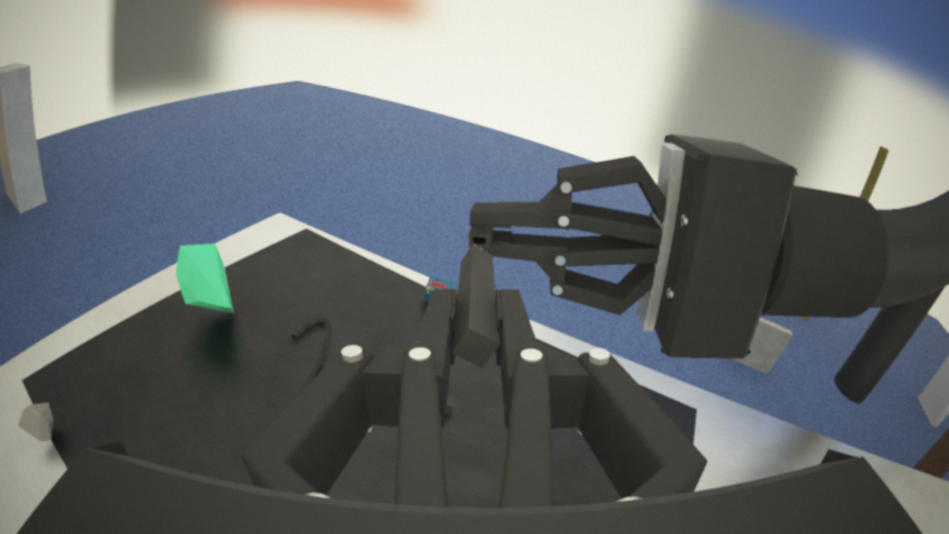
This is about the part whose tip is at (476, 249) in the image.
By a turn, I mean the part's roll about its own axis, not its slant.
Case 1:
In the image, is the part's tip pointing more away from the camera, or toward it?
away
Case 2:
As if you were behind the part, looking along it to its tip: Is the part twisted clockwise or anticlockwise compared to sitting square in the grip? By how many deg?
clockwise, 30 degrees
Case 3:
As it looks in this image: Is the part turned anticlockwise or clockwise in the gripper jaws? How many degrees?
clockwise, 30 degrees
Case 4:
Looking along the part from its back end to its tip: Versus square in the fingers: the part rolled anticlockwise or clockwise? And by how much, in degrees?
clockwise, 30 degrees
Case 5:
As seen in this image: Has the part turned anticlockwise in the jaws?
no
